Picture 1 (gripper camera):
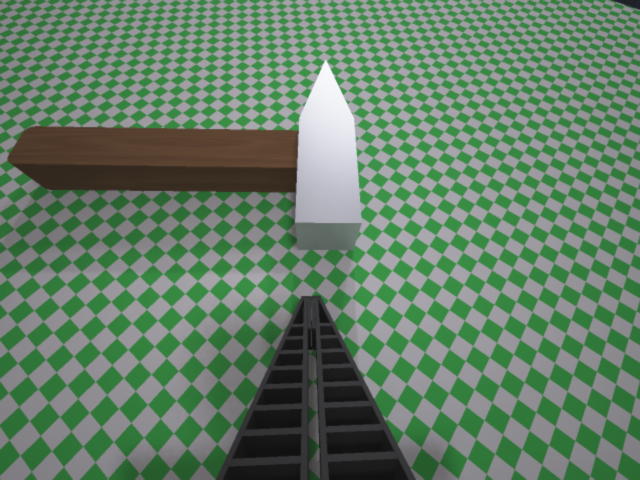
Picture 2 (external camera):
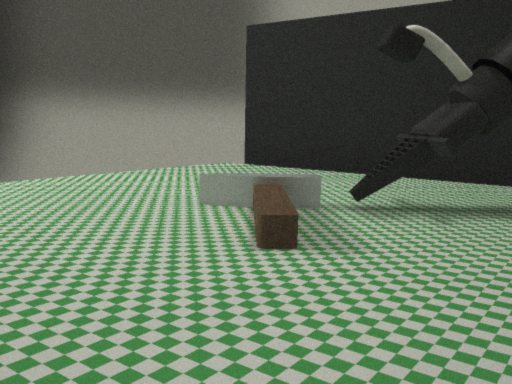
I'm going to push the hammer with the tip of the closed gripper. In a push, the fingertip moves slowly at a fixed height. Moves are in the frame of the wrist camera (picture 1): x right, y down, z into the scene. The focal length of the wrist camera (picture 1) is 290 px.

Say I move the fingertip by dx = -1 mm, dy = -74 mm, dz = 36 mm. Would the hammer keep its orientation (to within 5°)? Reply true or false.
true

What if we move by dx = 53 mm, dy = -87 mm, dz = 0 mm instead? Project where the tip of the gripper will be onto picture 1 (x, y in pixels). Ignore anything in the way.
[419, 126]
